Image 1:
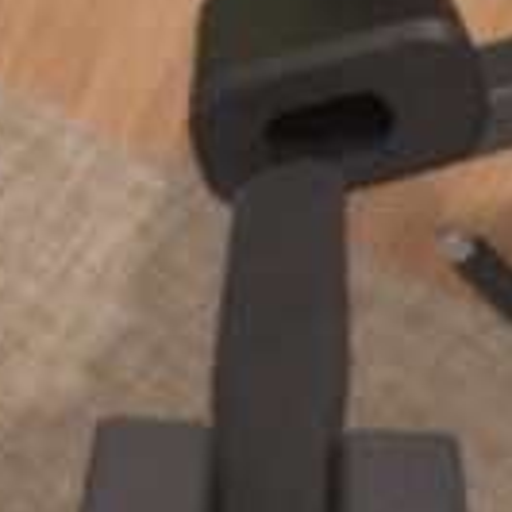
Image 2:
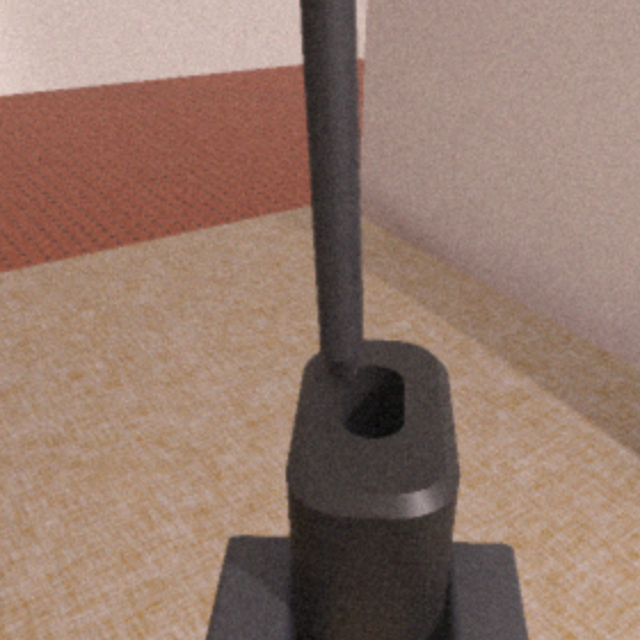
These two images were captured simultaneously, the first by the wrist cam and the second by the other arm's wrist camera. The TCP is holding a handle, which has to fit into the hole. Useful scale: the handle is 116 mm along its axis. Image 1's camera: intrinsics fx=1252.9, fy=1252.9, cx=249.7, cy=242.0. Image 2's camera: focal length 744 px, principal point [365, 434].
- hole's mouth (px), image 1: [328, 129]
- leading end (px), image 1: [289, 176]
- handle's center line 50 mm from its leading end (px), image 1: [276, 453]
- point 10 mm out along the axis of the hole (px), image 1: [333, 165]
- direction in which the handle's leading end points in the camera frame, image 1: [0.05, -0.52, 0.85]
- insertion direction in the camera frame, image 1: [0.00, -0.47, 0.88]
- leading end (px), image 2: [343, 364]
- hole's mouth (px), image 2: [373, 399]
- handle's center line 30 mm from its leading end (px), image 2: [333, 115]
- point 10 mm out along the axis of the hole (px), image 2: [375, 327]
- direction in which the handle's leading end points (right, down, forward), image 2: [0.02, 0.84, 0.55]
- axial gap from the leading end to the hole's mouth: 1.2 mm
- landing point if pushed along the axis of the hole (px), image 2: [343, 372]
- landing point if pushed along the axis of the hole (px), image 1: [289, 171]
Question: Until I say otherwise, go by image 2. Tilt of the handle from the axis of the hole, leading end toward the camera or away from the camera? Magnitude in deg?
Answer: toward, 4°
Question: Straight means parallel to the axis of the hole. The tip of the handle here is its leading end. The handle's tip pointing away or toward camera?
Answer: toward
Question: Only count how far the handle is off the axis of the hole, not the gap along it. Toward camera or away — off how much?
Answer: 6.1 mm away from the camera.
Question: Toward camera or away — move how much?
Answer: 6.1 mm toward the camera.
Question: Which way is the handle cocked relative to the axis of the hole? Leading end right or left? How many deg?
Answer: right, 2°
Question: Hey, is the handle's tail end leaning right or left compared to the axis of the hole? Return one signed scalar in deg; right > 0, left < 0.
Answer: -2
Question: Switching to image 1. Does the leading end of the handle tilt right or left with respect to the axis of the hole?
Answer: right
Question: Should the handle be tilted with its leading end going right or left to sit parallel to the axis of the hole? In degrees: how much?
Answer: left, 3°
